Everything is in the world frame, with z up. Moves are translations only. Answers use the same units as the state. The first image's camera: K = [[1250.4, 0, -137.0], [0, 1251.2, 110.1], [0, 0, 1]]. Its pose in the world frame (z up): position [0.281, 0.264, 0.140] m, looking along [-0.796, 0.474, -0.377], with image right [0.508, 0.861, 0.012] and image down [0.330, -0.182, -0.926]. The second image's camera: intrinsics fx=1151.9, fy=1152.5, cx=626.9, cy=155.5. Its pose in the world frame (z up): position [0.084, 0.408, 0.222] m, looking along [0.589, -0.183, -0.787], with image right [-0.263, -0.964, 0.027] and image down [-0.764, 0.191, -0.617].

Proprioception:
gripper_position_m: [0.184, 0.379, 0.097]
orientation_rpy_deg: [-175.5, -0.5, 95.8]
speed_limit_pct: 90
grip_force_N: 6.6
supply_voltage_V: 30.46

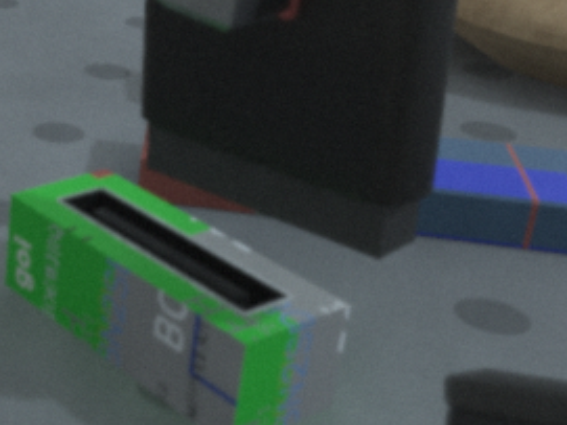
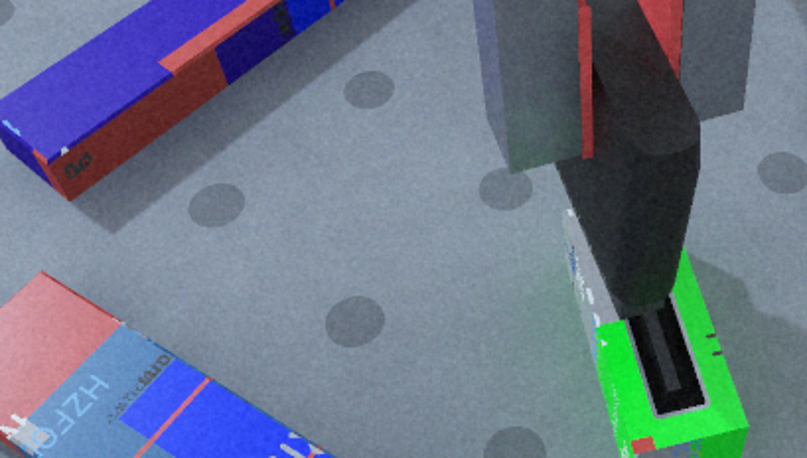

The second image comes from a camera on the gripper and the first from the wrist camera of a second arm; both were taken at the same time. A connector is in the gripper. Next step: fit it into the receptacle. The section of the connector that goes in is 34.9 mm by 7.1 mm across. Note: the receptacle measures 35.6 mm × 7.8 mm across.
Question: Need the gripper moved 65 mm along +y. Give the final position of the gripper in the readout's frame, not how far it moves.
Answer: [0.184, 0.444, 0.097]
